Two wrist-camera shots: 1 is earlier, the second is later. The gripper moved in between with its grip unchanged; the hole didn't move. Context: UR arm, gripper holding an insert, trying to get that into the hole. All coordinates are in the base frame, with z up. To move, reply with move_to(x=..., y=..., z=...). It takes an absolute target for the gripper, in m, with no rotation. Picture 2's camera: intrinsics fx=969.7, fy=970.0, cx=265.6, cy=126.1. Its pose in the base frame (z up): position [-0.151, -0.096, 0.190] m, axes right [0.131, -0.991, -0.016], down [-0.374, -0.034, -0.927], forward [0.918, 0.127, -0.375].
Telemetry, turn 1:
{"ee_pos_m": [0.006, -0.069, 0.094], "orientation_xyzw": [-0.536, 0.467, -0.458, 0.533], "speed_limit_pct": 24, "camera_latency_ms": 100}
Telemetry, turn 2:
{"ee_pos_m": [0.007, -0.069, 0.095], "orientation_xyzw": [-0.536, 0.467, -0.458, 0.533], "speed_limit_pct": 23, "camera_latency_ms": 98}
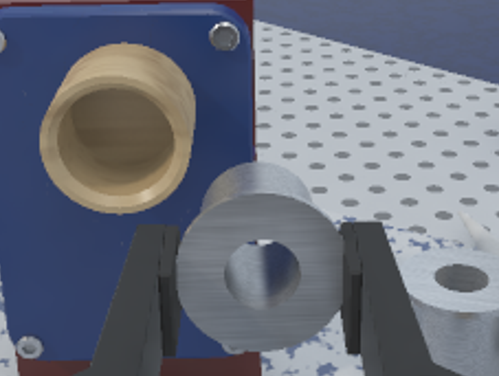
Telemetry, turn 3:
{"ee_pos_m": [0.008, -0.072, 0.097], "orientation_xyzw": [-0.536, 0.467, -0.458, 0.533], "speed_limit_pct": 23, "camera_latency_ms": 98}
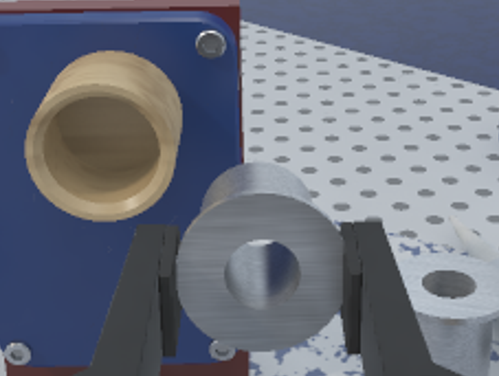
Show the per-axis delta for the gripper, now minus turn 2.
[0.001, -0.003, 0.002]

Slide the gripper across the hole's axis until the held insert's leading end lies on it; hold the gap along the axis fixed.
move_to(x=0.004, y=-0.041, z=0.111)

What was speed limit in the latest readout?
23%

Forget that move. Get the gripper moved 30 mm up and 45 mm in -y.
move_to(x=0.008, y=-0.117, z=0.127)
